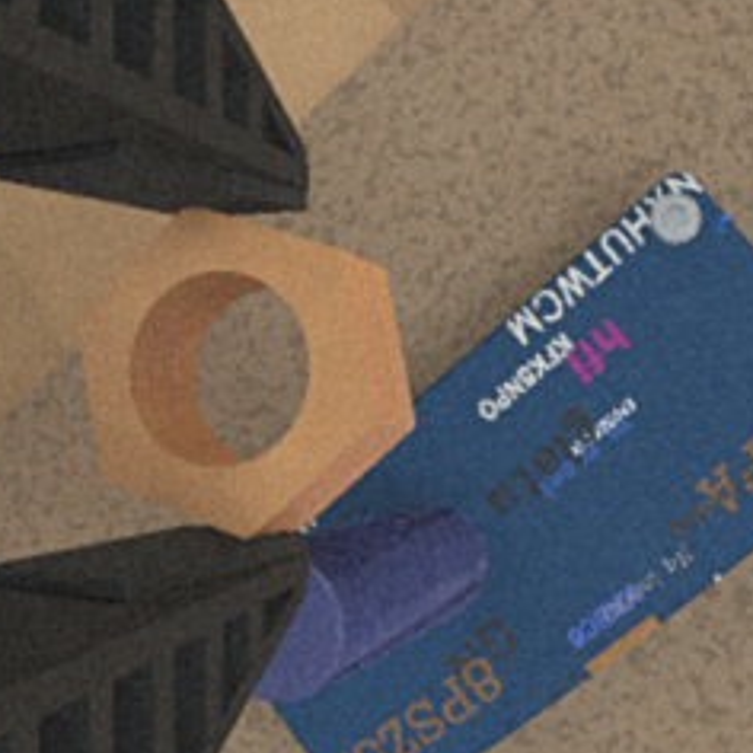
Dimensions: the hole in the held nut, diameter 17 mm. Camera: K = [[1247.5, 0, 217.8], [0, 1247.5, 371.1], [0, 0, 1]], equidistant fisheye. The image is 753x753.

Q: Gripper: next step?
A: Tilt the held nut's tail end 3.6 degrees away from the camera, pivoting on its leading end. Shift the held nut 23.8 mm down in the image and 5.8 mm away from the camera. Then push it straight on.
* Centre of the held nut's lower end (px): (274, 376)
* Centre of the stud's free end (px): (269, 626)
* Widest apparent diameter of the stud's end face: 147 px
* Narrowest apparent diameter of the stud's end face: 131 px
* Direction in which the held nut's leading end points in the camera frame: [0.40, 0.05, 0.91]
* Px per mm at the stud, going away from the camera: 9.2
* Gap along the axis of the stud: 1.1 mm
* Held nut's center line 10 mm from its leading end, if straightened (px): (227, 374)
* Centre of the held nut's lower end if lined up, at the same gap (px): (264, 628)
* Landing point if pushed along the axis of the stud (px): (278, 376)
